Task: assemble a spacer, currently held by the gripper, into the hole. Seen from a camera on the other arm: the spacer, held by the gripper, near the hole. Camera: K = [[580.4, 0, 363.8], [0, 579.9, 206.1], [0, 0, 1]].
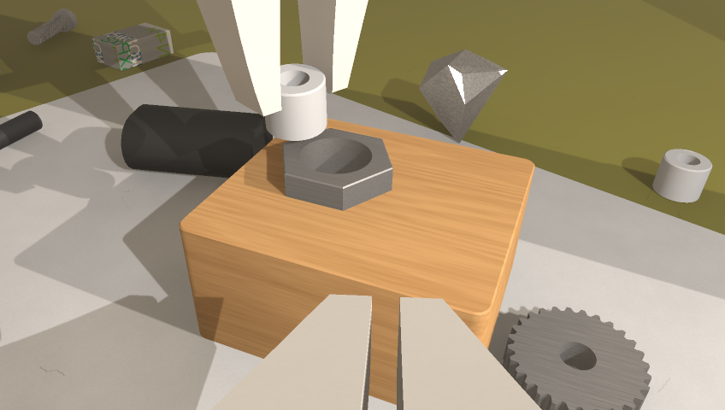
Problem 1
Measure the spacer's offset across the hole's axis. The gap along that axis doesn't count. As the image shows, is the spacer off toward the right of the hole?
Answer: No
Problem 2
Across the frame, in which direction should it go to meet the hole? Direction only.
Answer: right
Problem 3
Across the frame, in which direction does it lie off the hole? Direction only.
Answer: left
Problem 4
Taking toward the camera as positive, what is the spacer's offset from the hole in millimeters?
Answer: -14.4 mm
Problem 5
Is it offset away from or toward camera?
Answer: Away
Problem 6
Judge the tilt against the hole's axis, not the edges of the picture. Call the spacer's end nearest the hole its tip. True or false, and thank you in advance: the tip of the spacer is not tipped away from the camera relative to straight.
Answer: False
